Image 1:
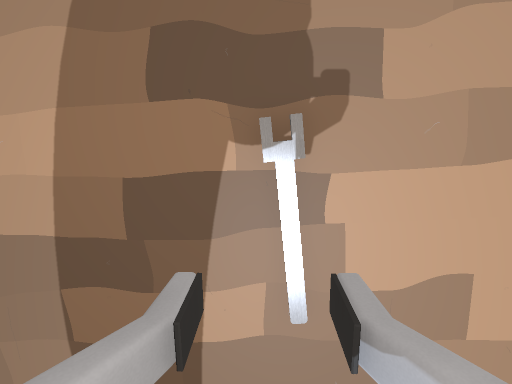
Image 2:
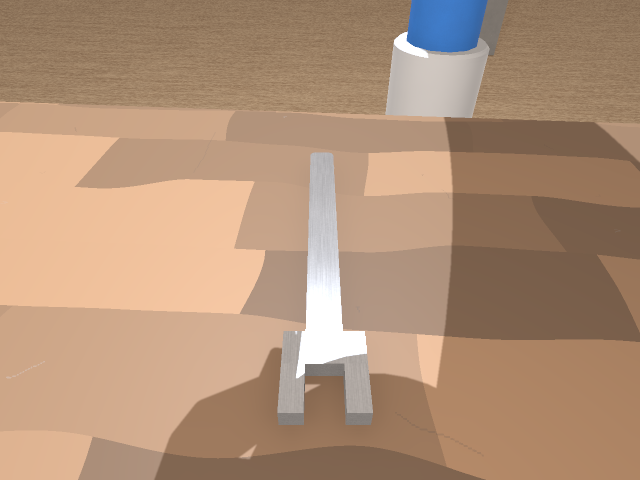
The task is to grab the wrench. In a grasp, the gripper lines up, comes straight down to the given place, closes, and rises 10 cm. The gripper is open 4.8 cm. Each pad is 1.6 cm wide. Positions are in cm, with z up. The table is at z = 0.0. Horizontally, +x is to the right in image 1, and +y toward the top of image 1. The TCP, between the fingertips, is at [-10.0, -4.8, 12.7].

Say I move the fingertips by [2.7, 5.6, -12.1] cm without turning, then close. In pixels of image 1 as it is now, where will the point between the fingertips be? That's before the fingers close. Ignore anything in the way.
[303, 134]

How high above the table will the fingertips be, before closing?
0.6 cm

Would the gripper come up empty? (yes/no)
yes

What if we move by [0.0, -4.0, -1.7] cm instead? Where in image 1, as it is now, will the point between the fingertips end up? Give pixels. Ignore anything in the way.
[265, 350]

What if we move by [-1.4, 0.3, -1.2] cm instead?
[232, 270]

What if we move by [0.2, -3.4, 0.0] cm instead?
[269, 368]

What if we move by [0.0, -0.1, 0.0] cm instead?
[266, 293]

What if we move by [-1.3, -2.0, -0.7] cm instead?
[235, 325]

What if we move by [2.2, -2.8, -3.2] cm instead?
[310, 308]

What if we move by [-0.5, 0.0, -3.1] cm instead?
[255, 257]
